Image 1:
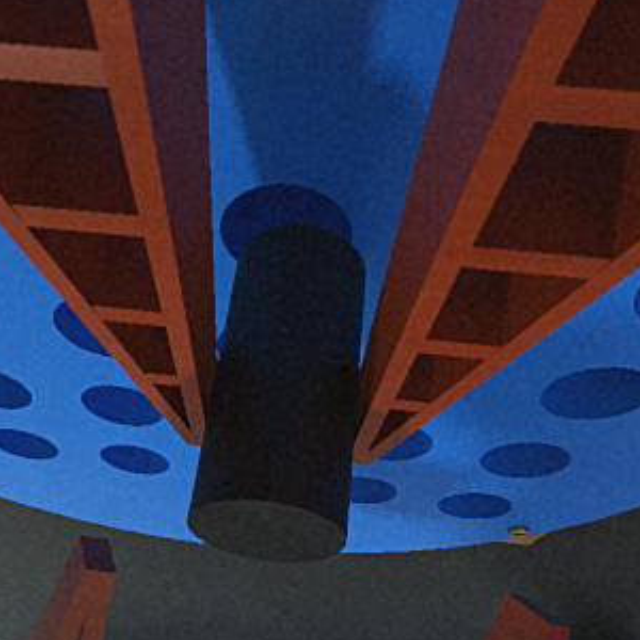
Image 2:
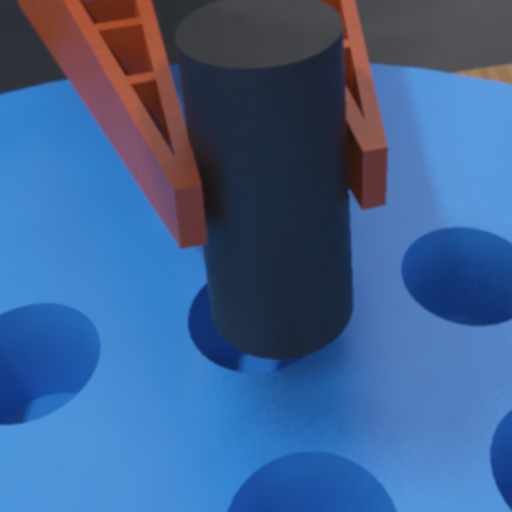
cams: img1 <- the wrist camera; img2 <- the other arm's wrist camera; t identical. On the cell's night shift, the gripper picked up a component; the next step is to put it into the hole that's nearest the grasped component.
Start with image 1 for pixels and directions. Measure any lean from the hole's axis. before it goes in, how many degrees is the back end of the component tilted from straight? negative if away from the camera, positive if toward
+4°
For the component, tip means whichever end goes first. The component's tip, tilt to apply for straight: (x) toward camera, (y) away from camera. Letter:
x
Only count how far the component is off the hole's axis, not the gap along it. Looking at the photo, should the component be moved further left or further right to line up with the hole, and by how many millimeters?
Further left, 3 mm
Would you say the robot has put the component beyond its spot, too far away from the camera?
Yes
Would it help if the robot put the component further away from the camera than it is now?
No
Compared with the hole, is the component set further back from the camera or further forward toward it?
Further back
